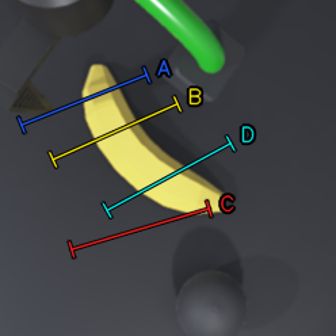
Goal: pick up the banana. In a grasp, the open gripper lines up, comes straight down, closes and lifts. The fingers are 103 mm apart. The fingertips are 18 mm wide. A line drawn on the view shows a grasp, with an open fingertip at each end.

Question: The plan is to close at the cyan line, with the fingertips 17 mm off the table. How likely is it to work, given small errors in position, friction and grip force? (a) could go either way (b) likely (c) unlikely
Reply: c
